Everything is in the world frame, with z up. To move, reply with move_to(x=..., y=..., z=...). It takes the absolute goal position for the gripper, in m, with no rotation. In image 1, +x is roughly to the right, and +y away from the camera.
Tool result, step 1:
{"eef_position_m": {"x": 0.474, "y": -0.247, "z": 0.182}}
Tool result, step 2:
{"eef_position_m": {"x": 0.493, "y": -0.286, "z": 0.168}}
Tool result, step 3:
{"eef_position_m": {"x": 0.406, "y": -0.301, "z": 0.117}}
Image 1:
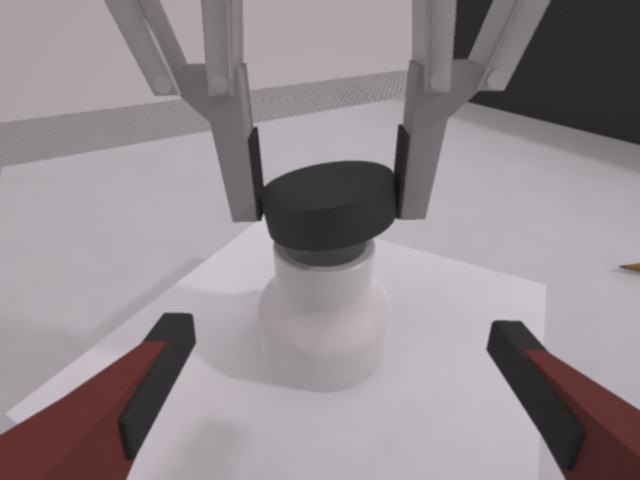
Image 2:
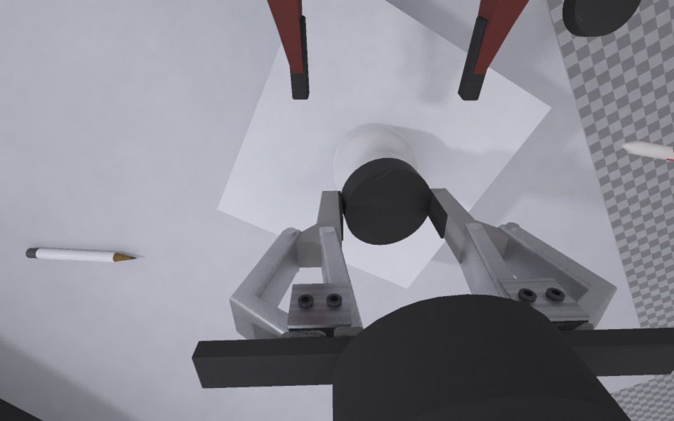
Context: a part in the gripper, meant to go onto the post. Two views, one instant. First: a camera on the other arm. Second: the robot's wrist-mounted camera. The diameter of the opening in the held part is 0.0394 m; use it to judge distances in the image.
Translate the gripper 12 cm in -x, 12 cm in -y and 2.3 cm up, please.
move_to(x=0.286, y=-0.421, z=0.140)
